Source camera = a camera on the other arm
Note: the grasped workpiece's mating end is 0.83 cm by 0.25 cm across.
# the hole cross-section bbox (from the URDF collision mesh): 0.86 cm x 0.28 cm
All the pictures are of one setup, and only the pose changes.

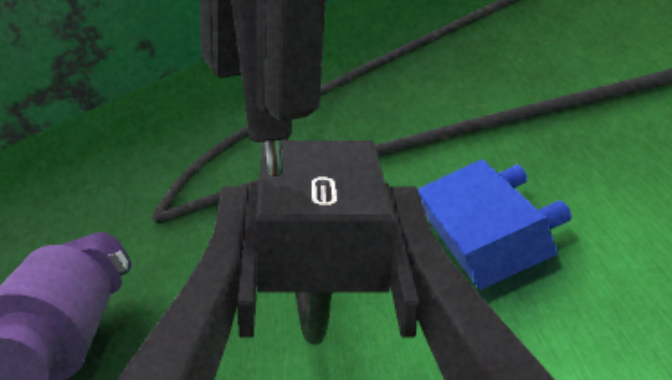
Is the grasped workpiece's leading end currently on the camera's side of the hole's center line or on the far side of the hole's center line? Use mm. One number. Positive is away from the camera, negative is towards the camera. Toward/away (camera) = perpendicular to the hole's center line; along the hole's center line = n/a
0.6

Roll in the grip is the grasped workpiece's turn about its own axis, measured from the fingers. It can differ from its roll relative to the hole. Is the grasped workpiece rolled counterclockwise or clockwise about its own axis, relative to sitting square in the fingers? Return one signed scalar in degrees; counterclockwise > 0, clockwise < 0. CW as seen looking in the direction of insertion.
-31

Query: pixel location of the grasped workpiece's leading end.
[276, 168]

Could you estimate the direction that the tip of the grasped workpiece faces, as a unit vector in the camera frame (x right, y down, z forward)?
[0.10, 0.93, 0.35]

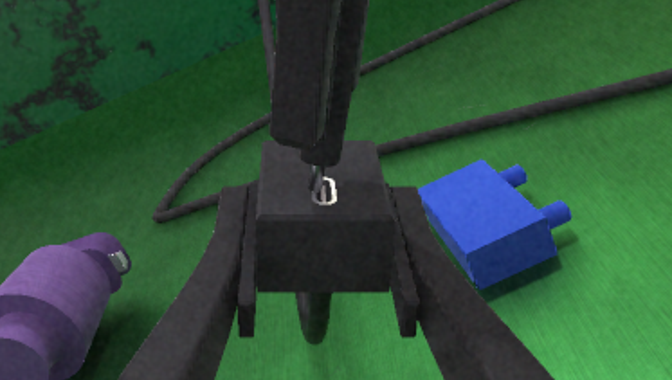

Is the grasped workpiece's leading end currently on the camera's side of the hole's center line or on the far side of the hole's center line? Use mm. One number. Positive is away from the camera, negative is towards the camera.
2.7

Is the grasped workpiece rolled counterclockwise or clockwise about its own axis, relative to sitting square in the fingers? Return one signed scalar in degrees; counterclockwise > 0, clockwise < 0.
13

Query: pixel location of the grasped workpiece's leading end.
[316, 179]

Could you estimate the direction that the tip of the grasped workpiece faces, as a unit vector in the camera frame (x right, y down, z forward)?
[-0.10, 0.82, 0.57]

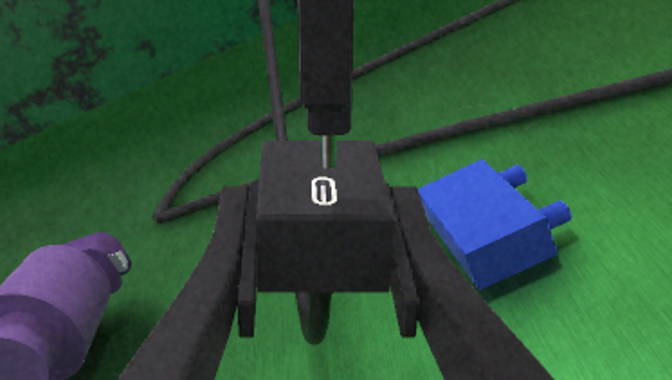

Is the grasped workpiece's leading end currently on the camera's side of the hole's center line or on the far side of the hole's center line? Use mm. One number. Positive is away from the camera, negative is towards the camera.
-1.7

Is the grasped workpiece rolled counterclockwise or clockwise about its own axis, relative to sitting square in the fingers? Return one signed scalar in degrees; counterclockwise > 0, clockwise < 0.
0

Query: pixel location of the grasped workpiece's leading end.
[328, 159]

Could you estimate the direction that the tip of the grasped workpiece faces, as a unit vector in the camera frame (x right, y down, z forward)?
[0.02, 0.90, 0.44]
